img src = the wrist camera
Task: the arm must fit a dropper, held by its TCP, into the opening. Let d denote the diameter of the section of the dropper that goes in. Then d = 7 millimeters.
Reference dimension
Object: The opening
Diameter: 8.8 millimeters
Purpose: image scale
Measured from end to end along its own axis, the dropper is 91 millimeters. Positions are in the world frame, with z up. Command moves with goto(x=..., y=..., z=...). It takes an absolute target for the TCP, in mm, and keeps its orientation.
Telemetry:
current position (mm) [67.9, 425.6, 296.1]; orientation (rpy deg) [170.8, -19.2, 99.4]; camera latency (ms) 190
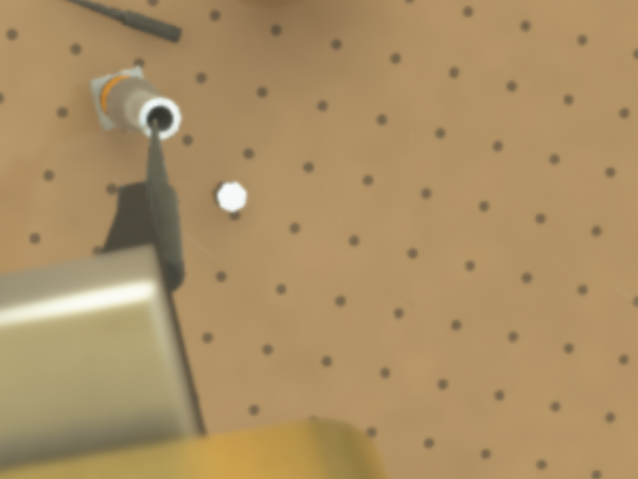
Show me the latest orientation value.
[170.8, -19.2, 99.4]
